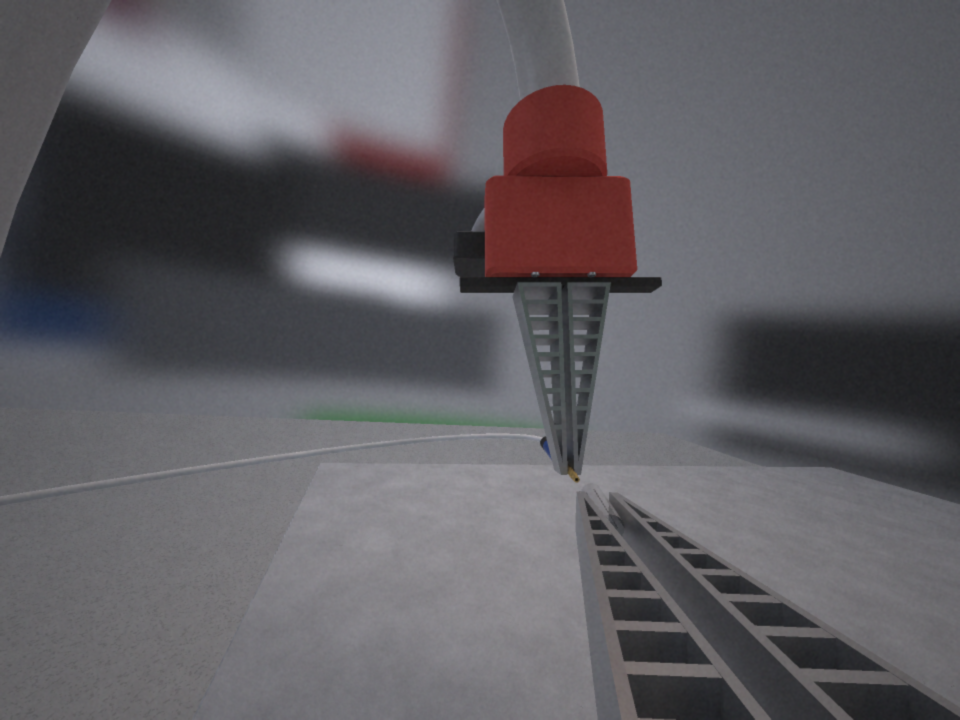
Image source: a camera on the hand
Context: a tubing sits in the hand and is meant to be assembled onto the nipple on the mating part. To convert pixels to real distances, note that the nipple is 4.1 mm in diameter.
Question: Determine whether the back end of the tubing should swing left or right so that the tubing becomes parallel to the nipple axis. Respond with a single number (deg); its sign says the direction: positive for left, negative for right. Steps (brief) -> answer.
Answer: Leading end at (591,493)
10 mm back along its center line: (596,502)
If it were straight, that would be at (599,502)
The difference has a component of 2.5 px left
At about 2.25 px/mm, that's 2.5 / 2.25 = 1.1 mm
Its back end leans asin(1.1 / 10) = 6° that way, so its leading end points right
Final answer: -6

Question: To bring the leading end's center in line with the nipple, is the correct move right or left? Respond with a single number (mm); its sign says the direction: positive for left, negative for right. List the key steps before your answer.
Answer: Leading end at (591,493), nipple at (576,479)
Gap along the axis ≈ 19.2 mm
Pushed straight on, it lands at (578,478)
Its miss has a component of 2.1 px right
Scale that way ≈ 1.89 px/mm
Offset = 2.1 / 1.89 = 1.1 mm
Final answer: 1.1
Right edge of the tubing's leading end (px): (602,493)
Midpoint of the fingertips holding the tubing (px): (596,510)
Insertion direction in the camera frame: [-0.01, -0.01, 1.00]
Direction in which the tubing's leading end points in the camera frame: [0.10, -0.01, 1.00]
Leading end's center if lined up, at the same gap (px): (589,494)
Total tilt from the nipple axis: 6°
